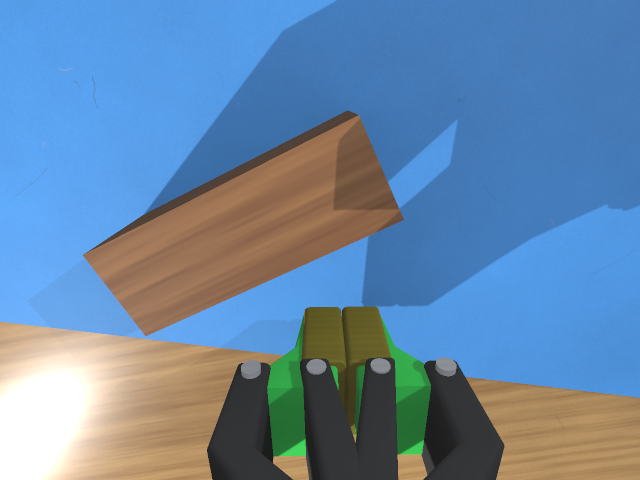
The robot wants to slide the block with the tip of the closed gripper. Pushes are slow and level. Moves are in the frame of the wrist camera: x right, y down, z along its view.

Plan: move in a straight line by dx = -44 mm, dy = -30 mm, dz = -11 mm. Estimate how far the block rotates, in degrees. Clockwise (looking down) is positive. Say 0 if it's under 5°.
35

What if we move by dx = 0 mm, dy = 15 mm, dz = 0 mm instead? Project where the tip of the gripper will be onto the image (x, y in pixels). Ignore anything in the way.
(341, 387)
